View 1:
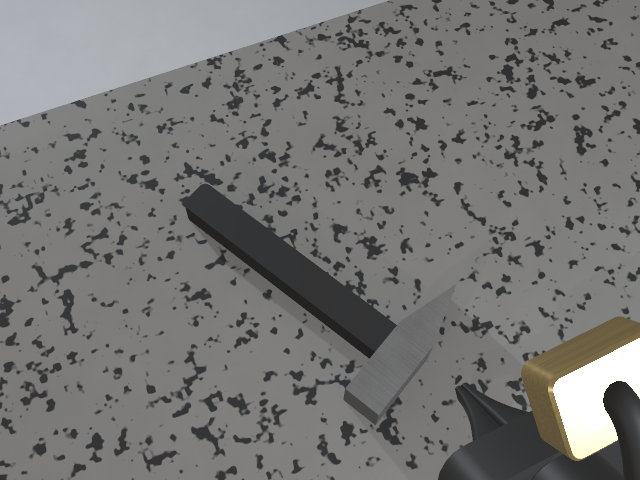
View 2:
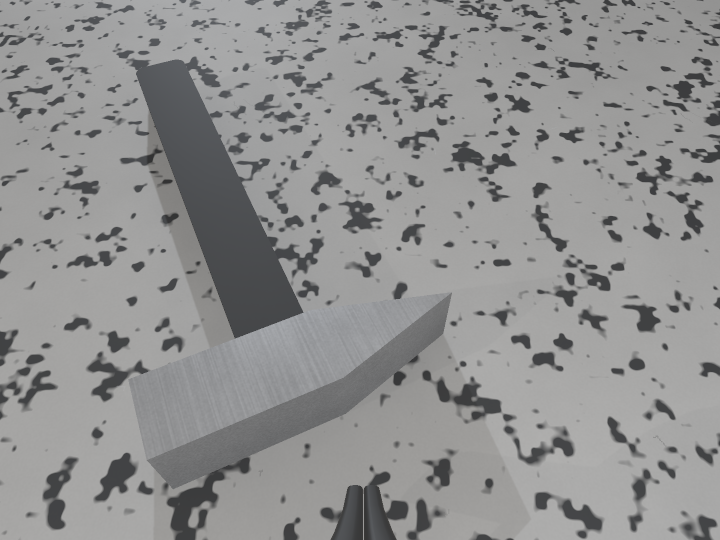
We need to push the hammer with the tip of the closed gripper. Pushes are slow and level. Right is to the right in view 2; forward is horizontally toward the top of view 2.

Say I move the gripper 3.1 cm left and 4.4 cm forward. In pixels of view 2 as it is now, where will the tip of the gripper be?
[268, 358]

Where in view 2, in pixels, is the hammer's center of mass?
[271, 357]

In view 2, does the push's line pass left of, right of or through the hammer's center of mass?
Through it

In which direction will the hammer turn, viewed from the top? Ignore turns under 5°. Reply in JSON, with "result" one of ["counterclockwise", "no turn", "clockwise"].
{"result": "no turn"}
